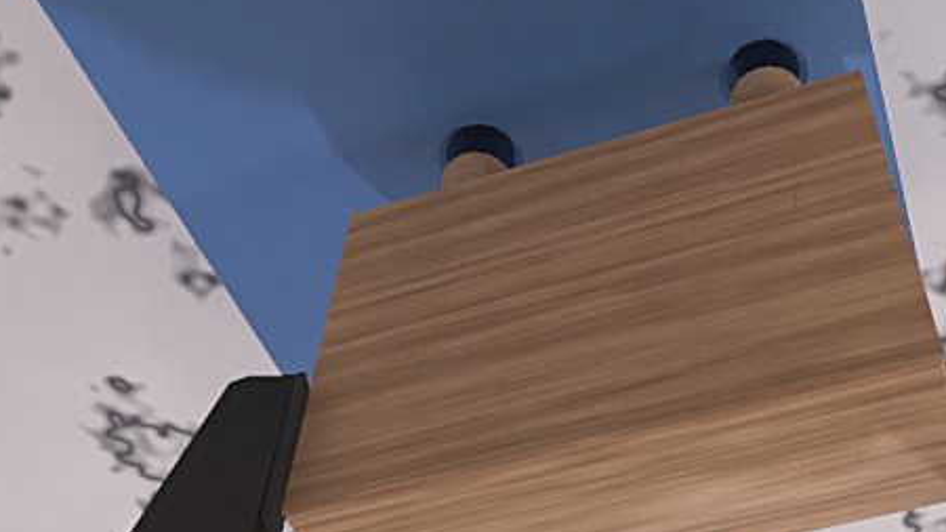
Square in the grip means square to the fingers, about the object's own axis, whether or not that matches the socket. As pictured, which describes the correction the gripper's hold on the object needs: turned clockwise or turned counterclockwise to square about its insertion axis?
It needs to be turned clockwise.
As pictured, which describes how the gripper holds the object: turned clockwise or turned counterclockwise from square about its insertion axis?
It's held turned counterclockwise from square.
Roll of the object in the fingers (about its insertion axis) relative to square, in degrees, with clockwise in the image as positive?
-17°
